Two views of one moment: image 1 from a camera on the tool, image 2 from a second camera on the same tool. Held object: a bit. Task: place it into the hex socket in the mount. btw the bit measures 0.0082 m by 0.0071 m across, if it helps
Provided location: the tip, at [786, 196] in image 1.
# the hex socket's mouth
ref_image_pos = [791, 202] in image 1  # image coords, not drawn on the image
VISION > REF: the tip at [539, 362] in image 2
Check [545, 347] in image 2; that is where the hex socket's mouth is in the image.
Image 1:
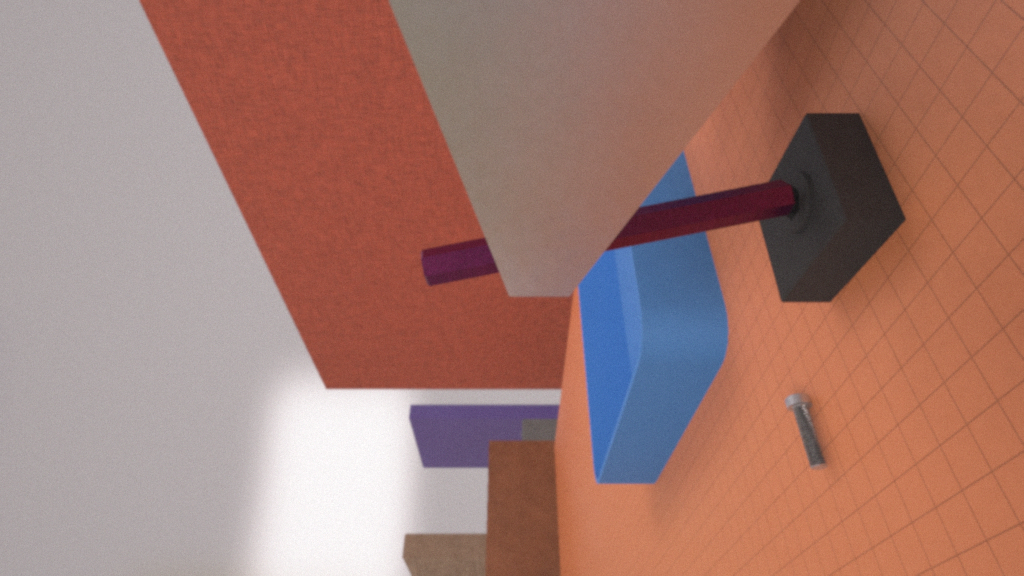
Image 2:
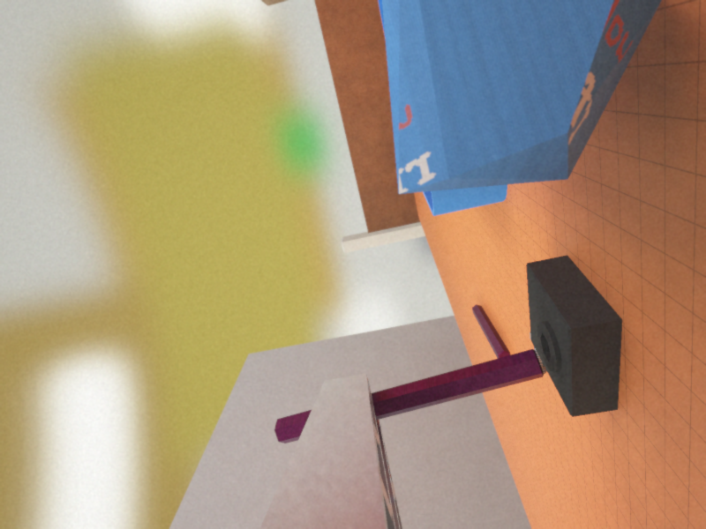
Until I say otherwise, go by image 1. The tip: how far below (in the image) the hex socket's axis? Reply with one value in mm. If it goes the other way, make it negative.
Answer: -1.4
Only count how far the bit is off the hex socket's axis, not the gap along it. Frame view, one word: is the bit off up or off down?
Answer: up
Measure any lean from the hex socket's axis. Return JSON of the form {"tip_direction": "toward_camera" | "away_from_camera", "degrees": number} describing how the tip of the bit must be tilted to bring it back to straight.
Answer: {"tip_direction": "toward_camera", "degrees": 4.1}
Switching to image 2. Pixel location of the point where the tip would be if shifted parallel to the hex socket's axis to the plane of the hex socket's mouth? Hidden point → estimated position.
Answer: [550, 360]
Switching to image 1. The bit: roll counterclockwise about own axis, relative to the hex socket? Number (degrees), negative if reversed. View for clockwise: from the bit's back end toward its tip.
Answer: -0.5
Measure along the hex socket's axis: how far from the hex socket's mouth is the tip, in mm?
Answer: 3.0 mm
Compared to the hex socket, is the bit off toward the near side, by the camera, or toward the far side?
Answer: Toward the near side, 3.9 mm.
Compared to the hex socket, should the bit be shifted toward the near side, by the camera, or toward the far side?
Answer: Toward the far side, 3.9 mm.
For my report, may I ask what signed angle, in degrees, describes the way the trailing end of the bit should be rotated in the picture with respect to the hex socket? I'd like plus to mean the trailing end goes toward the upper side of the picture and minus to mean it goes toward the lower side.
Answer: +10.8°
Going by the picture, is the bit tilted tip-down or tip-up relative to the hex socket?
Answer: tip-up
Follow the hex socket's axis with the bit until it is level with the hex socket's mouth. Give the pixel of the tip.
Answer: [800, 196]
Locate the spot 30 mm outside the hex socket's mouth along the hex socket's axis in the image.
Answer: [661, 202]
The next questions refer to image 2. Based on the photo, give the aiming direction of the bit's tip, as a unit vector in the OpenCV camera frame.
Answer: [0.91, -0.32, -0.26]
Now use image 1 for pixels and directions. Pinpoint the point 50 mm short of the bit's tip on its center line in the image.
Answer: [568, 239]
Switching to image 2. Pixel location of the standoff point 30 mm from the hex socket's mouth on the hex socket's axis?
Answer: [439, 366]
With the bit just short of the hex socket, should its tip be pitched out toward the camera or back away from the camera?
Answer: Back away from the camera
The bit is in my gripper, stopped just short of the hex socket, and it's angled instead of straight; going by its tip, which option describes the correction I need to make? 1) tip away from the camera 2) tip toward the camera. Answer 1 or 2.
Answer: 1
